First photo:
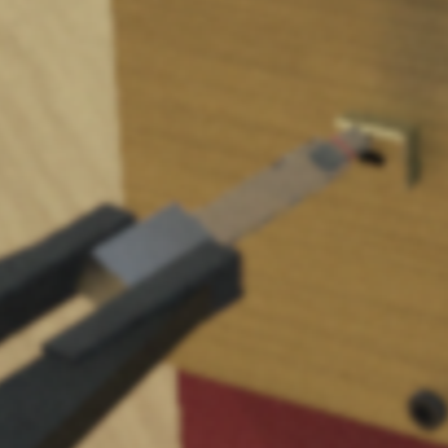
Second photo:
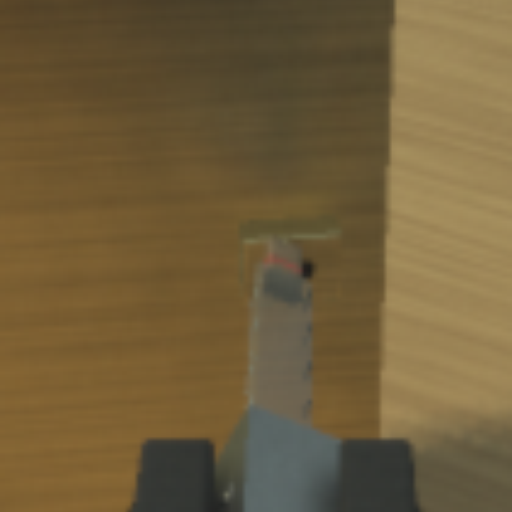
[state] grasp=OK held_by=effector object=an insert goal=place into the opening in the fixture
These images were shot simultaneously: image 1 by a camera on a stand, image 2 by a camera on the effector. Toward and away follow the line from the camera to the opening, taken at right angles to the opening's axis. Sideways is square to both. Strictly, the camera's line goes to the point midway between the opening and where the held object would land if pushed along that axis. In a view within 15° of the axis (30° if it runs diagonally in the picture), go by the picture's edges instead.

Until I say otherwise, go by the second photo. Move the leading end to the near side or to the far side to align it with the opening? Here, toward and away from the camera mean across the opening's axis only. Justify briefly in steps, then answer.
The second photo: leading end at [284, 248], opening at [292, 270]
The first photo: leading end at [361, 136], opening at [370, 157]
Let g be the gap along the axis, d the offset away from the second photo's camera, and s the offset to the right in the second photo
s ≈ -0.3 mm
In the second photo it looks -2.8 mm out along the axis: 0.52 g + 0.85 d = -2.8
In the first photo it looks -3.1 mm across the axis (down is positive): 0.83 d + 0.56 s = -3.1
Solving: g = 0.4 mm, d = -3.5 mm
So: far side
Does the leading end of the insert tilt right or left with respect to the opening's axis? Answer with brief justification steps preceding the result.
Leading end at [284, 248]
30 mm back along its center line: [279, 399]
If it were straight, that would be at [320, 396]
The difference has a component of 40.6 px left
At about 9.92 px/mm, that's 40.6 / 9.92 = 4.1 mm
Its tail end leans asin(4.1 / 30) = 8° that way, so its leading end points right
So: right
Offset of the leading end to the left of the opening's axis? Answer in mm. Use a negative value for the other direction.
+0.3
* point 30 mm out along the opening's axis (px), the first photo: [264, 246]
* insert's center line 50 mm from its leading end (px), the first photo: [136, 277]
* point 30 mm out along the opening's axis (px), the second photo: [330, 420]
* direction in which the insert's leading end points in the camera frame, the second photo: [0.02, -0.61, 0.79]
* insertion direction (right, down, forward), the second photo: [-0.12, -0.60, 0.79]
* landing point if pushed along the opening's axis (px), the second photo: [283, 246]
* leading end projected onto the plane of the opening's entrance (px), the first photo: [363, 134]
